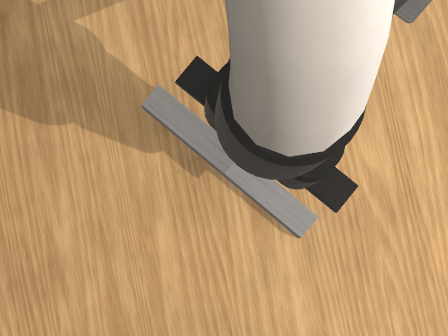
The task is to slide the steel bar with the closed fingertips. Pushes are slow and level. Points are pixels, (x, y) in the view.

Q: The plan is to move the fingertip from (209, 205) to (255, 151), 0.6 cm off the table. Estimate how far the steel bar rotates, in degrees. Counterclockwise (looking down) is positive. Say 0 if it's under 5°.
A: 22
